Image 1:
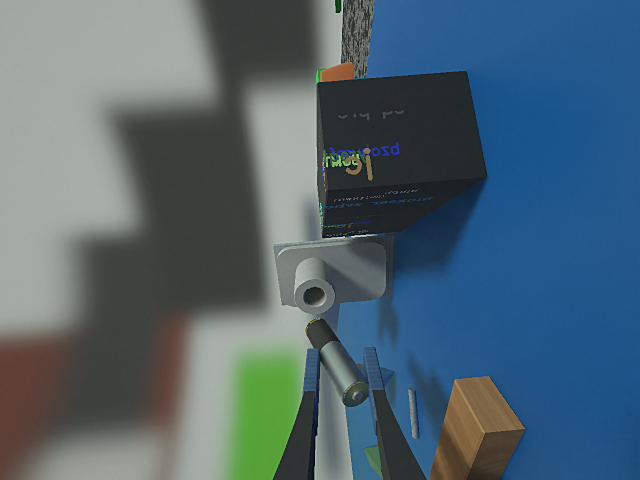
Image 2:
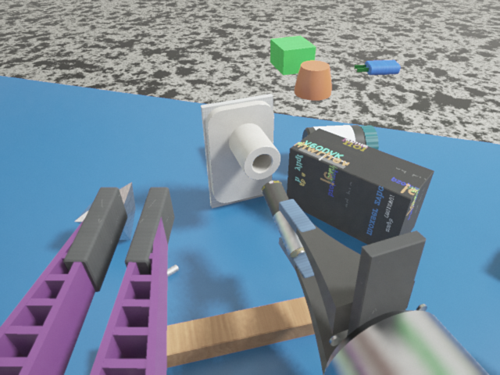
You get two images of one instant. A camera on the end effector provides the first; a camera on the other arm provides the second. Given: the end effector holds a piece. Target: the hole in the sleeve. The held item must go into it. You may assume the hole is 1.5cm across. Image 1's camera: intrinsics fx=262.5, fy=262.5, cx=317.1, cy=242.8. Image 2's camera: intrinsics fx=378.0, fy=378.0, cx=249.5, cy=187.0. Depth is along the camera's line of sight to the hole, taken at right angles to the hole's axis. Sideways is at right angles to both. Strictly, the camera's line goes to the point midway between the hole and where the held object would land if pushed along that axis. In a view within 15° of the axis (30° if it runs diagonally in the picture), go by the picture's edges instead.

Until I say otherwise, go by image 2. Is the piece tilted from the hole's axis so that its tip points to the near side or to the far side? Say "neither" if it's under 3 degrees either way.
near side
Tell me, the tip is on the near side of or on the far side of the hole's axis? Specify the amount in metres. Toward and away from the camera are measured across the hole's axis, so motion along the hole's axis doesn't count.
near side, 0.0023 m
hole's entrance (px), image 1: (314, 297)
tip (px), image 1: (316, 328)
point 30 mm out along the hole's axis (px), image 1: (316, 324)
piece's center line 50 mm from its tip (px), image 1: (357, 394)
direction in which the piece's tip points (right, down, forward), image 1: [-0.36, -0.30, 0.88]
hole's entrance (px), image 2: (262, 163)
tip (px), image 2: (271, 186)
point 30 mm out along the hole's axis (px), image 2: (278, 187)
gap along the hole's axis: 0.0274 m
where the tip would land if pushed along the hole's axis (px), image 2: (256, 164)
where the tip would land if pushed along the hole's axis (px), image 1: (314, 302)
